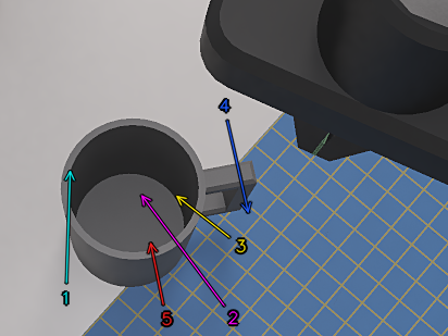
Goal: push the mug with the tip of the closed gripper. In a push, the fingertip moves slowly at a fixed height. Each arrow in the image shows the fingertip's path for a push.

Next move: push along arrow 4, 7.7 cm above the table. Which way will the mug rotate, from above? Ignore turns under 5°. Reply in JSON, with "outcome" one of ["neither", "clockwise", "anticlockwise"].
{"outcome": "clockwise"}
